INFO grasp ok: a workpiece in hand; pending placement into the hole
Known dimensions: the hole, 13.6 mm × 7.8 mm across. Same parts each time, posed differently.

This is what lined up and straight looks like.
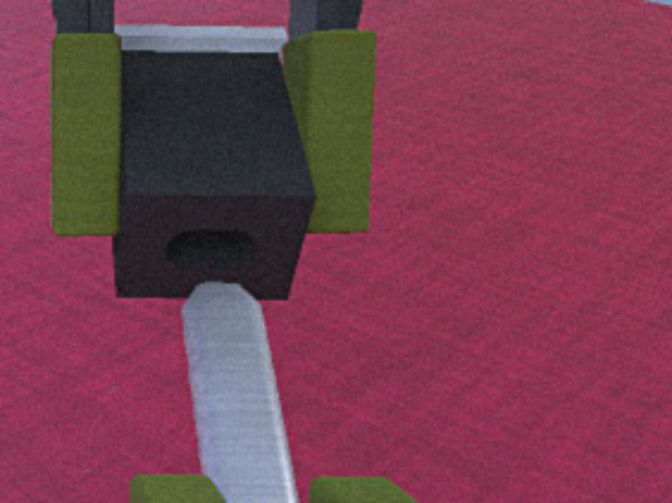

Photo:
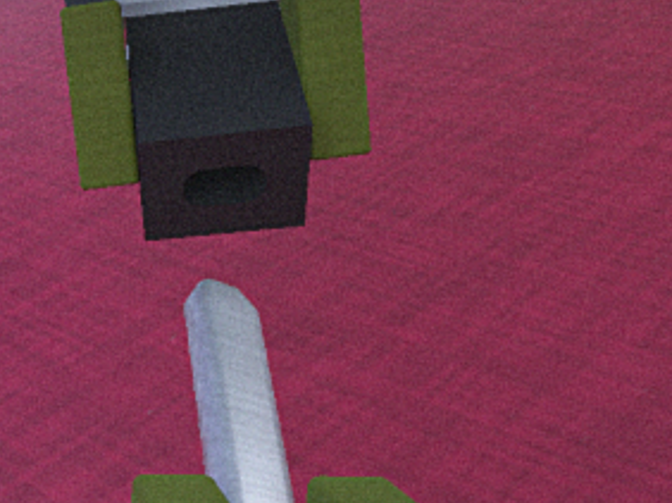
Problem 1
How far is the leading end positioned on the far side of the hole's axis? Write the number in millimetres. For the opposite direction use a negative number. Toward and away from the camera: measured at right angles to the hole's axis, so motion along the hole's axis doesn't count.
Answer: -4.2
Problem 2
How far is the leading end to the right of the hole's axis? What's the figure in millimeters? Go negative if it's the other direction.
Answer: -3.6
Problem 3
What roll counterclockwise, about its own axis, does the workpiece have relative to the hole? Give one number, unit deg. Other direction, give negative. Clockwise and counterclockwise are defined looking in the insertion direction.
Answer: -31.6

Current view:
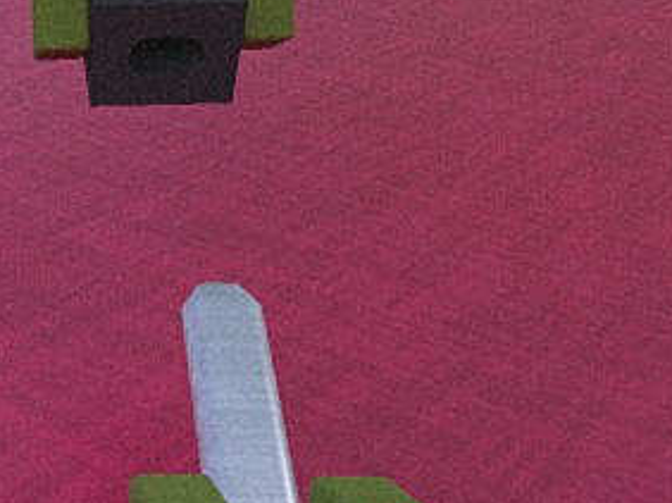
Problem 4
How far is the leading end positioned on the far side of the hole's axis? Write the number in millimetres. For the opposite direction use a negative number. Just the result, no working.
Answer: -0.2
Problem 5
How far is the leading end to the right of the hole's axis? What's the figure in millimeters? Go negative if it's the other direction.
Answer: 0.0
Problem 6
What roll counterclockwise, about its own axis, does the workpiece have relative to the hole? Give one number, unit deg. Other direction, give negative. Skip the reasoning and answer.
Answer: -1.1

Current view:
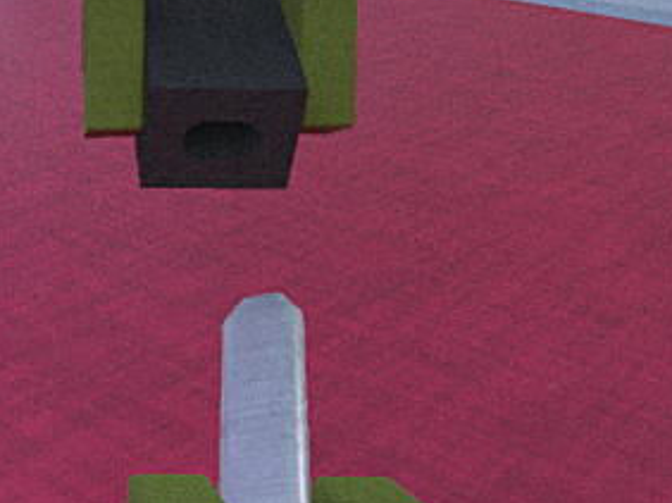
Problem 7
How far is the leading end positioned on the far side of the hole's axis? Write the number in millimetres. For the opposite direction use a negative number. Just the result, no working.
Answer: -3.1
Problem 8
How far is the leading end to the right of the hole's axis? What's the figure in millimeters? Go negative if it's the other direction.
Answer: 0.9
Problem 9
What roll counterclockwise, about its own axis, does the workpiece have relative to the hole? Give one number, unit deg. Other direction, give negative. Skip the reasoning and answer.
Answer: 23.8

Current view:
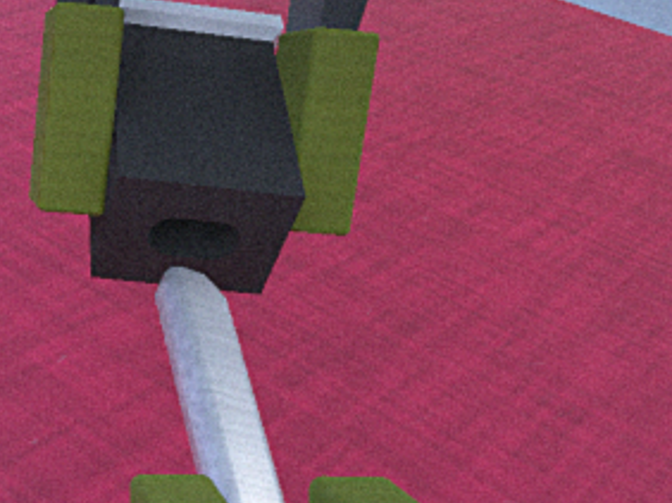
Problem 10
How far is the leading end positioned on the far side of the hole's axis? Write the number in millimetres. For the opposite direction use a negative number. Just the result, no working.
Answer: -1.5
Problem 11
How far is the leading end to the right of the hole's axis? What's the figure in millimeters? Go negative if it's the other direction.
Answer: -1.8
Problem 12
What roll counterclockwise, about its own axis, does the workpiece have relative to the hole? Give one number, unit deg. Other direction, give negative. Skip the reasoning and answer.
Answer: -23.2

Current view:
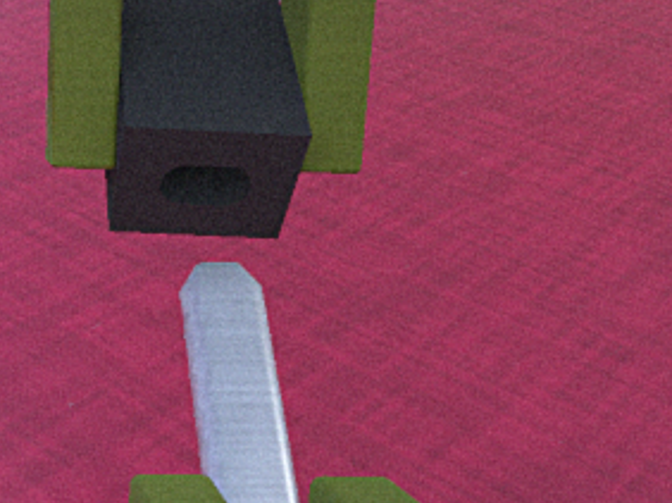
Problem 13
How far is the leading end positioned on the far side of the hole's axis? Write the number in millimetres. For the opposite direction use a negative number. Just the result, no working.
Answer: 0.0
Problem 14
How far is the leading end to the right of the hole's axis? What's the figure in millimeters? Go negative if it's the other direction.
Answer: 0.0
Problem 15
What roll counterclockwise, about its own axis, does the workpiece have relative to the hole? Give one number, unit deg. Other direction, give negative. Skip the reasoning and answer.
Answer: 2.3

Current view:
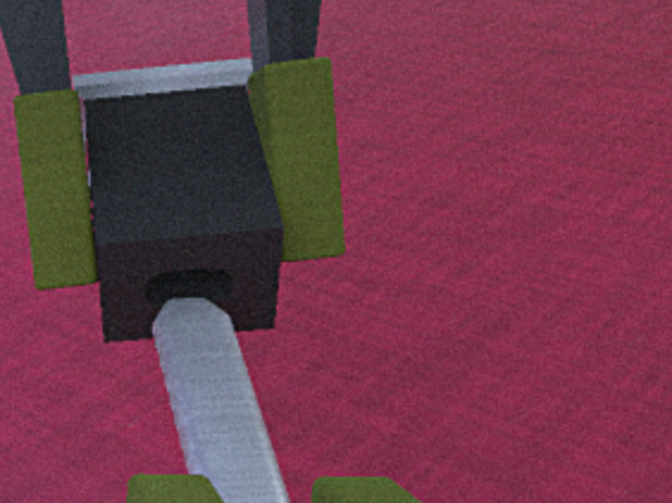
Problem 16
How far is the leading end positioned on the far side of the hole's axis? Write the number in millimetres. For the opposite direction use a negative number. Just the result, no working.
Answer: -2.5
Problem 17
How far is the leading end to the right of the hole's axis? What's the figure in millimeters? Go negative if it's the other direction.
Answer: -0.9
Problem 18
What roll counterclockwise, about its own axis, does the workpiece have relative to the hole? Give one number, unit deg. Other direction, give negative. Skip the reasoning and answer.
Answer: -6.8

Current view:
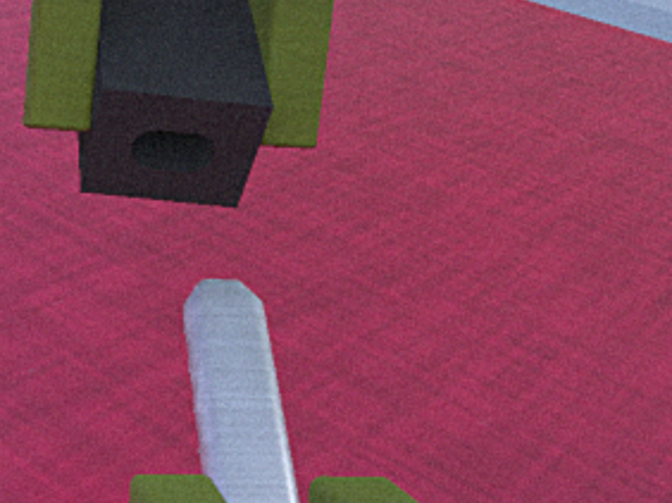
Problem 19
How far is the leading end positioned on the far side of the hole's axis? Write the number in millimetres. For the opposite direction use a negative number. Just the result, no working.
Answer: 1.2
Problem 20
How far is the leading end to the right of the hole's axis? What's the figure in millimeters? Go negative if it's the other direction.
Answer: 4.0
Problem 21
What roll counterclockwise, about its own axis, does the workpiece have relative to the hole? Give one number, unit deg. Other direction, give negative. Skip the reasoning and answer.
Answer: 6.3
